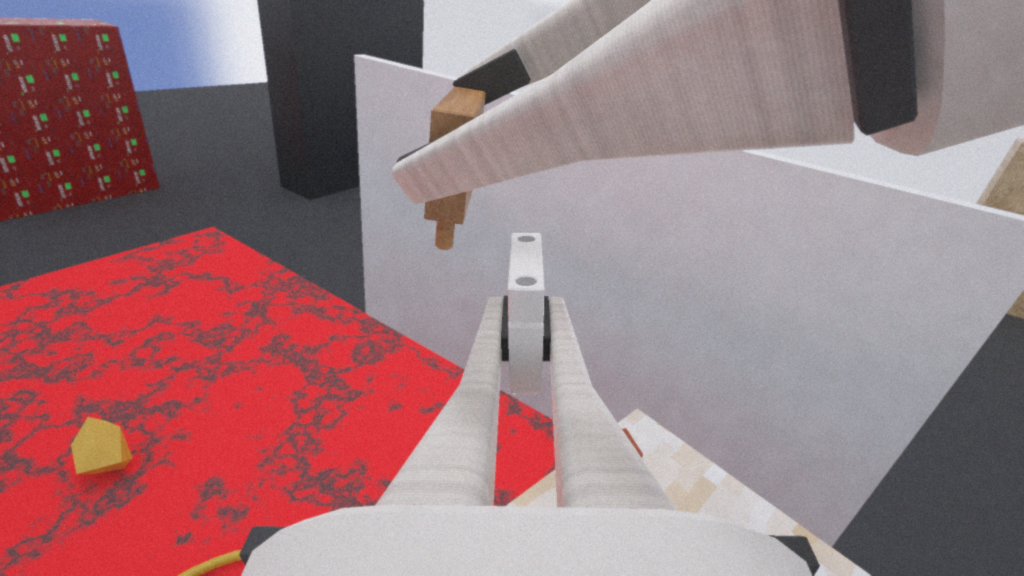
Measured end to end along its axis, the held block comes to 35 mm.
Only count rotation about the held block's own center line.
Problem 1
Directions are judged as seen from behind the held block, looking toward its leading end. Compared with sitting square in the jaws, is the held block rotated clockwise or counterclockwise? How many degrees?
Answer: 8° counterclockwise

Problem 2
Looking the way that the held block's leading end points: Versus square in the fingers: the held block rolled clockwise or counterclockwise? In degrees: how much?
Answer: 8° counterclockwise
